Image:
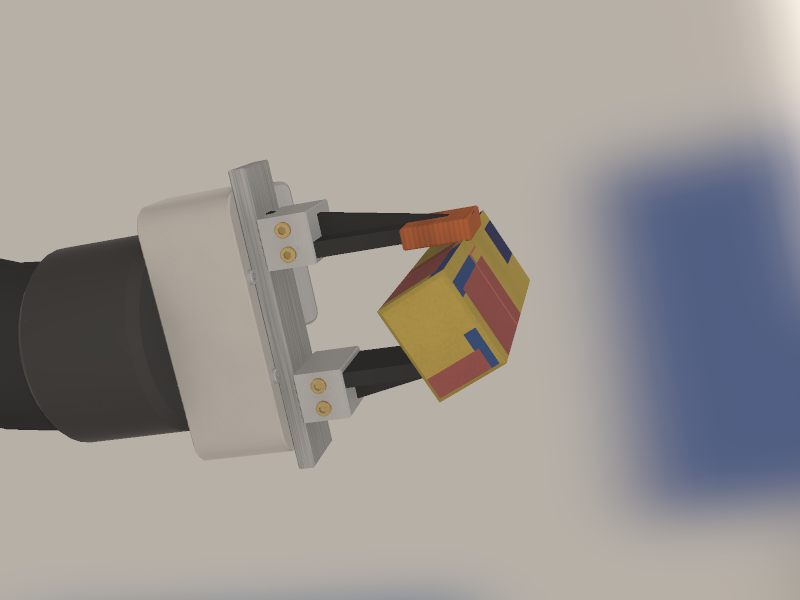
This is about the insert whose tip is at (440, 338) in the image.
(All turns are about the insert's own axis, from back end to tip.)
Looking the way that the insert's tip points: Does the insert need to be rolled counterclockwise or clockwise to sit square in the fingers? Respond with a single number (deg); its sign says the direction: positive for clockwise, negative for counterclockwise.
-23.5
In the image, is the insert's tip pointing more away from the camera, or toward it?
Toward
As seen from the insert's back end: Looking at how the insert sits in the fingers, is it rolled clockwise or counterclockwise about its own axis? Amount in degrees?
Clockwise, 23.5 degrees
